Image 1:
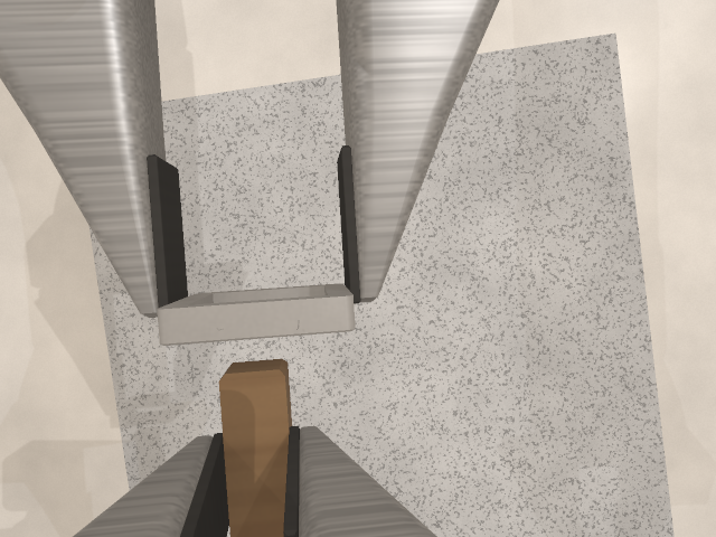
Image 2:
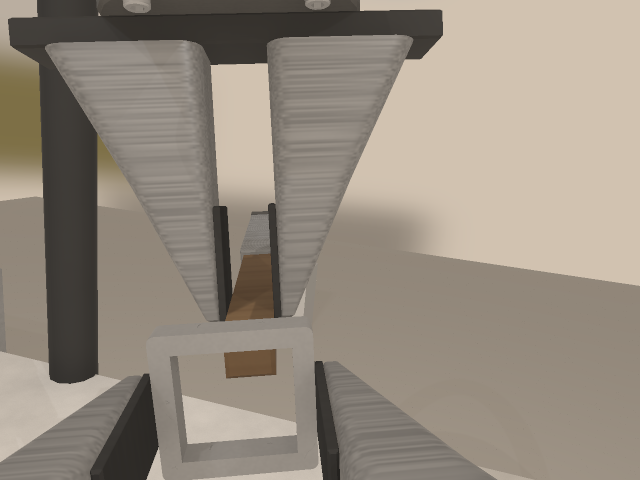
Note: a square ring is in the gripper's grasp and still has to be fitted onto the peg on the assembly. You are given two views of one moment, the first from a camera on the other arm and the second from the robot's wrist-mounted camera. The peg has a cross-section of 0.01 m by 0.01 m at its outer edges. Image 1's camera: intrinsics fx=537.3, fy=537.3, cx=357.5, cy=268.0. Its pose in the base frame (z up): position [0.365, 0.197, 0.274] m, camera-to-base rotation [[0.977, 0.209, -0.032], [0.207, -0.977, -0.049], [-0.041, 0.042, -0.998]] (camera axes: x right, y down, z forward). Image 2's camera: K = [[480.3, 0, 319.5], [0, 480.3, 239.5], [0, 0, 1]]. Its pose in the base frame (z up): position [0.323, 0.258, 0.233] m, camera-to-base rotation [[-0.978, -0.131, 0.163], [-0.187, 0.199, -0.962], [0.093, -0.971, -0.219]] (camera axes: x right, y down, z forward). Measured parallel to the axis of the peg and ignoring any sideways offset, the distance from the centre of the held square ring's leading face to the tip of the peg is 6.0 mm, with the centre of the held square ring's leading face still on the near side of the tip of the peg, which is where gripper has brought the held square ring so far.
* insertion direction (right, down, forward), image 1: [0.06, 1.00, 0.04]
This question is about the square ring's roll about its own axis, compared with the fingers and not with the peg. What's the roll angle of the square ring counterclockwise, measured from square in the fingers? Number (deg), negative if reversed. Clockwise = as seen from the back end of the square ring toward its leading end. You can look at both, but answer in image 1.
0
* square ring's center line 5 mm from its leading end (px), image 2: (236, 405)
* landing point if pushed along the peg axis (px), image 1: (268, 359)
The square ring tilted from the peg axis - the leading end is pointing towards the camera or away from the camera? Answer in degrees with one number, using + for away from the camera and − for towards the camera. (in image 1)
0
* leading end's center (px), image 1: (266, 325)
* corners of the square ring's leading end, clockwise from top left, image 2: (152, 325), (310, 315), (316, 450), (169, 462)
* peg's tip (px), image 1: (255, 365)
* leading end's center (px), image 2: (238, 390)
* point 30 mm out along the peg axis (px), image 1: (241, 180)
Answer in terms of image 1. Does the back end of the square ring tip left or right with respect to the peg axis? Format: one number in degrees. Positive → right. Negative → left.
0
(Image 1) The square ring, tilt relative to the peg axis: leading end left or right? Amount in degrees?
0°
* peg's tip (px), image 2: (249, 355)
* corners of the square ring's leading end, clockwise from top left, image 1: (157, 346), (198, 320), (344, 309), (356, 331)
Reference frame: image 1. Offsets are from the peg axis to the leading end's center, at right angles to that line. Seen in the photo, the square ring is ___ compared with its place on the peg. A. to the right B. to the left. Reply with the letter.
A
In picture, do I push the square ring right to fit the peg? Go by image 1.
No
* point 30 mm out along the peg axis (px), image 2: (236, 456)
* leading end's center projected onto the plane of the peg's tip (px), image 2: (241, 374)
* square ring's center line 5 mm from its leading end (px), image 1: (264, 295)
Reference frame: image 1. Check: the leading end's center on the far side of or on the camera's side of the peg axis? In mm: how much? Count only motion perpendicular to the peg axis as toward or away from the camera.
3.7 mm to the far side
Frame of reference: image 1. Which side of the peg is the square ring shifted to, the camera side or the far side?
The far side, 3.7 mm.
